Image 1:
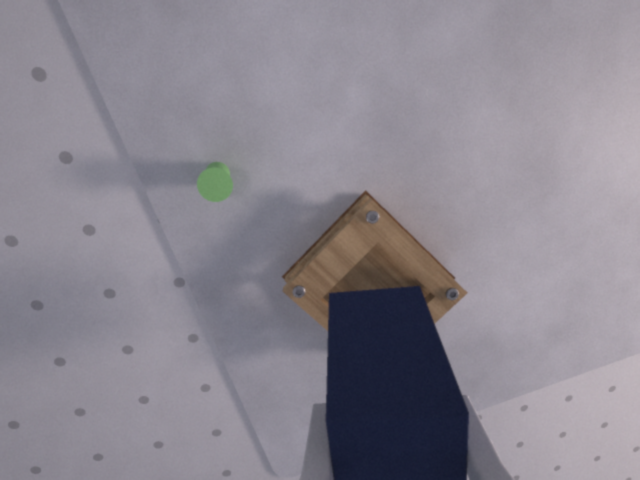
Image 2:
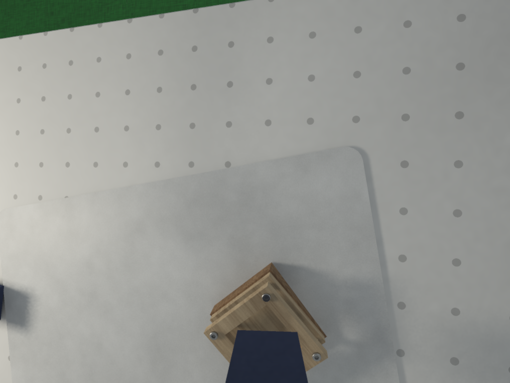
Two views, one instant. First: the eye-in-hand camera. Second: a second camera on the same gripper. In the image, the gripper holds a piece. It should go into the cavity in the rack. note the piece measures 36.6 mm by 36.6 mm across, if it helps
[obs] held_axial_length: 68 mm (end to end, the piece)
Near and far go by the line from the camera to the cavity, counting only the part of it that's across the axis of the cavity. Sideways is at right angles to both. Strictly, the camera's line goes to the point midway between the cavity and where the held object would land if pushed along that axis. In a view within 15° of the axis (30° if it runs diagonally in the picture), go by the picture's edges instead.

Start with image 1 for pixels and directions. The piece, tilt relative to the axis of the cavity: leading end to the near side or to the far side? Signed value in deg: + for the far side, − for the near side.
-7.8
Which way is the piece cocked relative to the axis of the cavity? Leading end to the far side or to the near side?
Near side
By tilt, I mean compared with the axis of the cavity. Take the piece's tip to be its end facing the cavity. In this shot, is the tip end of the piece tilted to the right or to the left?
It's tilted to the right.
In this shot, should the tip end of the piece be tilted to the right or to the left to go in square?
It should be tilted to the left.
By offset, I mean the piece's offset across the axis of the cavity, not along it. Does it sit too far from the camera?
Yes.
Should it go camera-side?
Yes.
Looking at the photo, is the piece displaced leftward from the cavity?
Yes
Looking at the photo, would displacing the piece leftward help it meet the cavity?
No
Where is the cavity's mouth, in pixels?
(377, 298)
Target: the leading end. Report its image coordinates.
(376, 326)
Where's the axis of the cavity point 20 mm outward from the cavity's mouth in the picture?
(385, 315)
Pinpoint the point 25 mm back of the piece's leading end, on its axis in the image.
(382, 366)
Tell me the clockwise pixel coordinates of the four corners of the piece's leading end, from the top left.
(330, 293), (418, 286), (420, 358), (338, 363)
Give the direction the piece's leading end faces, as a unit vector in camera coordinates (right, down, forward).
[0.04, -0.39, 0.92]
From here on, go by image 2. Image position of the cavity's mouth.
(263, 340)
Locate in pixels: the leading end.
(267, 360)
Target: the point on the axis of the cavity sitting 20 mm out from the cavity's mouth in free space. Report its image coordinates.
(260, 362)
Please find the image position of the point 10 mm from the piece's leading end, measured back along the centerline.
(266, 370)
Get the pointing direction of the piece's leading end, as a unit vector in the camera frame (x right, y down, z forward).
[0.05, 0.02, 1.00]
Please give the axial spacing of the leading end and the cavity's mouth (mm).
23 mm
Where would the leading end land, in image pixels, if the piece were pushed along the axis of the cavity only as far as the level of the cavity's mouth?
(269, 336)
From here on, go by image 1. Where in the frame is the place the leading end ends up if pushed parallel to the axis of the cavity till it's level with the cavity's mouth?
(368, 306)
